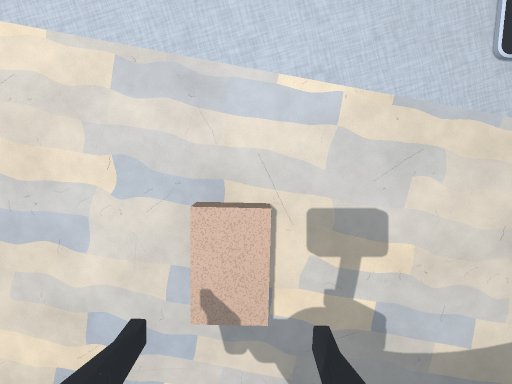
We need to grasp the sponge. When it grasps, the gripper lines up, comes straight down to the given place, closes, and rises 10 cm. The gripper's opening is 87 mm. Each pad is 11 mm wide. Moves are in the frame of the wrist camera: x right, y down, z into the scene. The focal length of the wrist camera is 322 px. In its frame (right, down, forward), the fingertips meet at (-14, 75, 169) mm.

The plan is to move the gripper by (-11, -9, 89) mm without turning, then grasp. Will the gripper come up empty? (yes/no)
yes

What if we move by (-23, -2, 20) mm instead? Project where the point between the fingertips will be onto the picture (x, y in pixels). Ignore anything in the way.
(193, 316)

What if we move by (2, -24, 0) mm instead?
(233, 289)
